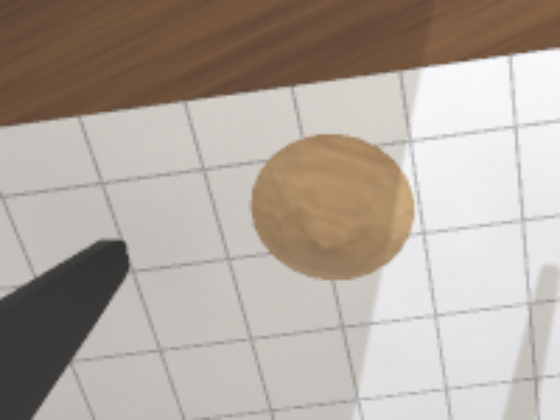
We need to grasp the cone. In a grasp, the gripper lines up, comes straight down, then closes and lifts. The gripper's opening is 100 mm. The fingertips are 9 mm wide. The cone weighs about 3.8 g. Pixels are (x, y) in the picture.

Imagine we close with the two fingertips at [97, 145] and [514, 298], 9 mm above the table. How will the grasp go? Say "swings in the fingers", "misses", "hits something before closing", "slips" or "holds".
slips
